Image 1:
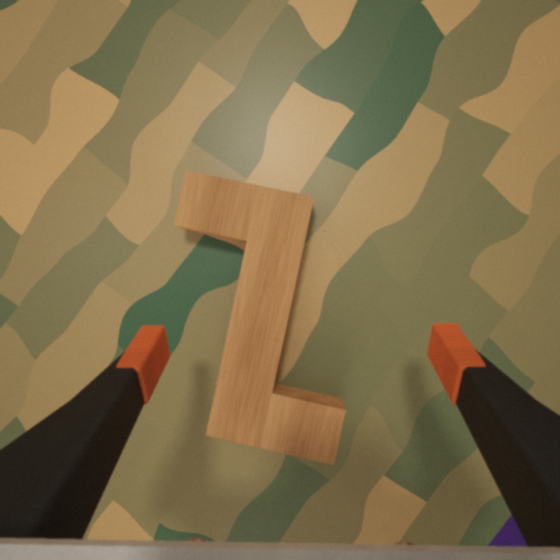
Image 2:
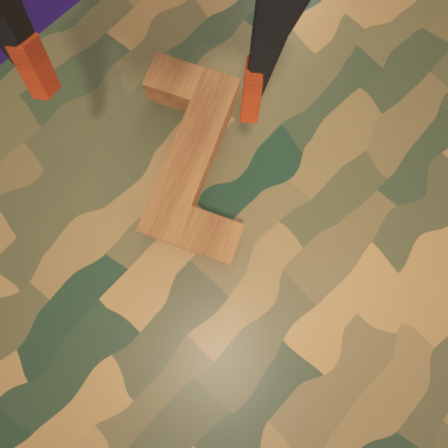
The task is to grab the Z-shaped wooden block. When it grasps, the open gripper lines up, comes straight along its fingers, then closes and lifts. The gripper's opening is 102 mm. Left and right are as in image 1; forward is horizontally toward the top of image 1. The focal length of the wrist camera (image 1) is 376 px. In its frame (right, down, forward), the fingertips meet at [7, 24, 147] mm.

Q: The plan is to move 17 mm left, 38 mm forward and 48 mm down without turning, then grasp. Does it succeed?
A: Yes

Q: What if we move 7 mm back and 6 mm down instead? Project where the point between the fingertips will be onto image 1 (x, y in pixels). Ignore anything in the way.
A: [296, 354]

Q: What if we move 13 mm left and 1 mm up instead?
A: [264, 340]

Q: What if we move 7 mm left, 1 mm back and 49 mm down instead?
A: [282, 326]
